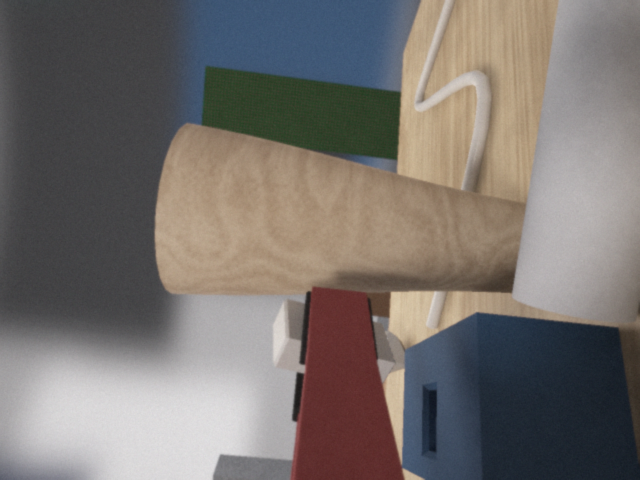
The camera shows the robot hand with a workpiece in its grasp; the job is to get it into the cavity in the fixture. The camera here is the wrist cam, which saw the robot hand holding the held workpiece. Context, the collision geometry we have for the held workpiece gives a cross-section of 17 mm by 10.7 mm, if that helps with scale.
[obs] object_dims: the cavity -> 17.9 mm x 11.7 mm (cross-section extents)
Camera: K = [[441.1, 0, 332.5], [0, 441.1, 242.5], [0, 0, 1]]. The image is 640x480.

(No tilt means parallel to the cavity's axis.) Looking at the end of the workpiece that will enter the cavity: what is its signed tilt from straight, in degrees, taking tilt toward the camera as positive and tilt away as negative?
-17°
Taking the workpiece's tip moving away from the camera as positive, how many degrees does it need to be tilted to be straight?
-17°
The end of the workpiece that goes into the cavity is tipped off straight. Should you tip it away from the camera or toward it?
toward
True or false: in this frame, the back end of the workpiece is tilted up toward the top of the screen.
True
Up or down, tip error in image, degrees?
Down 6°
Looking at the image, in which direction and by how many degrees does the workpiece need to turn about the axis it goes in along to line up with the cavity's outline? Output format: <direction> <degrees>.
clockwise 41
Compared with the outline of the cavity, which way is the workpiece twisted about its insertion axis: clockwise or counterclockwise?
It's twisted counterclockwise.
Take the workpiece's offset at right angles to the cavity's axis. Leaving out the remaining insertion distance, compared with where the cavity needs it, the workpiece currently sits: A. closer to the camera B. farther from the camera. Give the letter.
A
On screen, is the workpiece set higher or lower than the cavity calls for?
higher
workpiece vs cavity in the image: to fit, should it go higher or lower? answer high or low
low
